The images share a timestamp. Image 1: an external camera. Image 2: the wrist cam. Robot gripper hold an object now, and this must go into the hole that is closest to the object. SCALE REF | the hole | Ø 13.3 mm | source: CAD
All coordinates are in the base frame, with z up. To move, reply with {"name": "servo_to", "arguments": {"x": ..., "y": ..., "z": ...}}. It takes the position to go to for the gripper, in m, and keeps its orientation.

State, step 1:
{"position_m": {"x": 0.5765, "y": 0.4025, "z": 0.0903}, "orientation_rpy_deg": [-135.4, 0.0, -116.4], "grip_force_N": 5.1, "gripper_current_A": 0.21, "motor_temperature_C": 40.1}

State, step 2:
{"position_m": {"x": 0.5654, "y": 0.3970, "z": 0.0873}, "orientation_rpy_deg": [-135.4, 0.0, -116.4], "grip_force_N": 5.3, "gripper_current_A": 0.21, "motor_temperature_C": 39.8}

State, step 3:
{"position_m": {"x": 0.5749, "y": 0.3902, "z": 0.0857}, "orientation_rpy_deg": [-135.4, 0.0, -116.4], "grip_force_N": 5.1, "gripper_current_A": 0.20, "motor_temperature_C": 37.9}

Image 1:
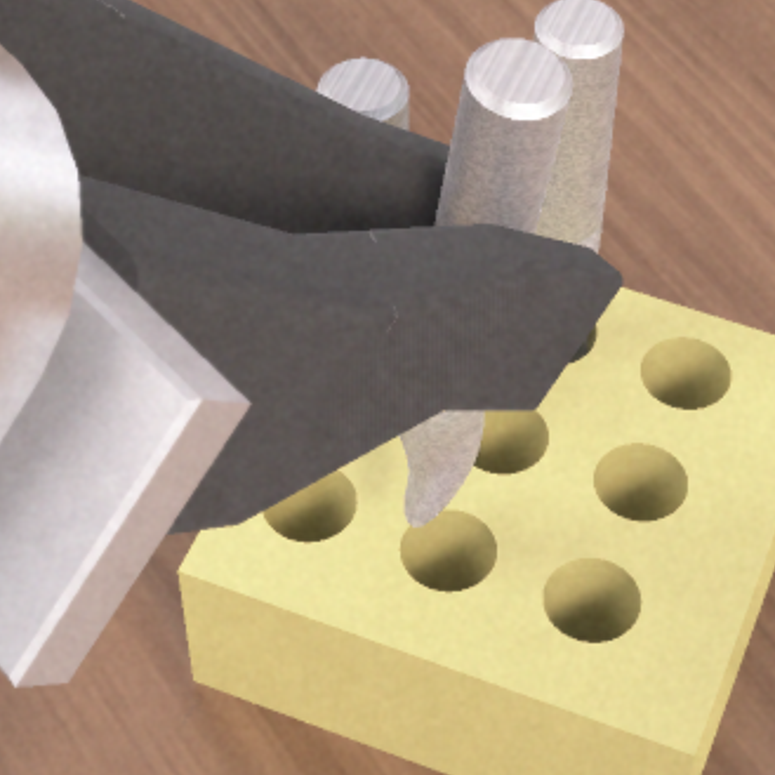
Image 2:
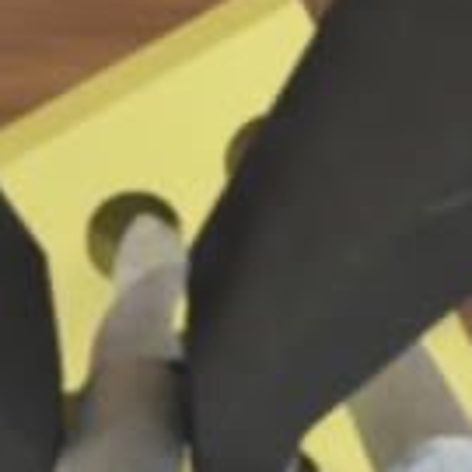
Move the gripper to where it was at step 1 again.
{"name": "servo_to", "arguments": {"x": 0.5765, "y": 0.4025, "z": 0.0903}}
